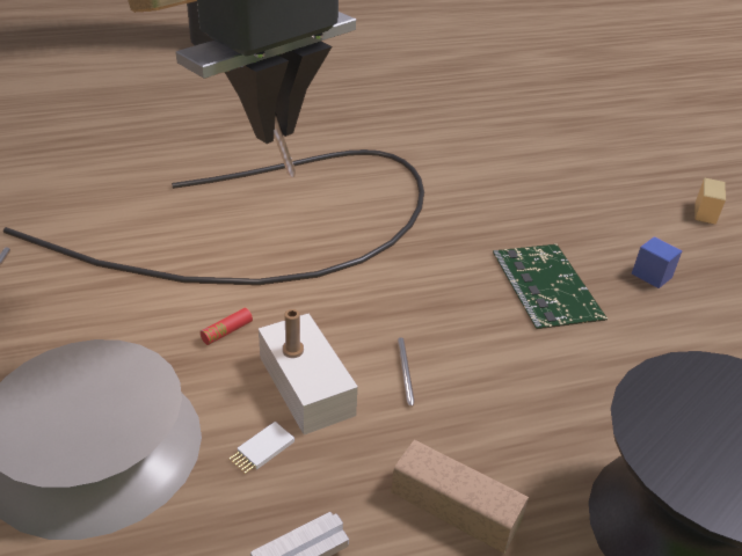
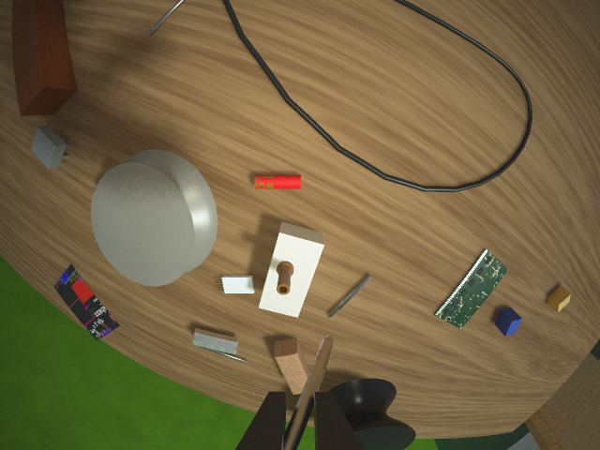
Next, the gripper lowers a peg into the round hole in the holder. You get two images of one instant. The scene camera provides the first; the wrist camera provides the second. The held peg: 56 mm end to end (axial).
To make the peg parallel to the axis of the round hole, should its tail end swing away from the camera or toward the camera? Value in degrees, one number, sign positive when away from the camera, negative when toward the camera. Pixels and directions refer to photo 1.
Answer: +12
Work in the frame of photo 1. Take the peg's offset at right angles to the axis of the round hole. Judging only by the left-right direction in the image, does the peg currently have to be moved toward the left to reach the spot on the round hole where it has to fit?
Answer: Yes
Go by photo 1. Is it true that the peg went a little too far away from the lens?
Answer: Yes
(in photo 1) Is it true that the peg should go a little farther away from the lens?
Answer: No
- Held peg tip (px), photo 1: (292, 175)
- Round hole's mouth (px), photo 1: (292, 313)
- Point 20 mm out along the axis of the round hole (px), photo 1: (291, 286)
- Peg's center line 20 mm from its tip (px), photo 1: (283, 148)
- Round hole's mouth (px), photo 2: (283, 289)
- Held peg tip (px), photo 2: (329, 337)
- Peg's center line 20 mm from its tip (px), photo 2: (315, 377)
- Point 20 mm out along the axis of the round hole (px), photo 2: (281, 308)
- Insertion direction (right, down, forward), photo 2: [0.00, -0.32, 0.95]
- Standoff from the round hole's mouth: 70.7 mm
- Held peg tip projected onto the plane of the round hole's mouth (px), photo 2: (318, 256)
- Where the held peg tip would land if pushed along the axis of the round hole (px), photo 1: (295, 277)
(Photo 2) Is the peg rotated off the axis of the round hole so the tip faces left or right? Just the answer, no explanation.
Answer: Right
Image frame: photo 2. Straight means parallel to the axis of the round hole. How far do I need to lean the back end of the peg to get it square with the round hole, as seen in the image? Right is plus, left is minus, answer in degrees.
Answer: 18°
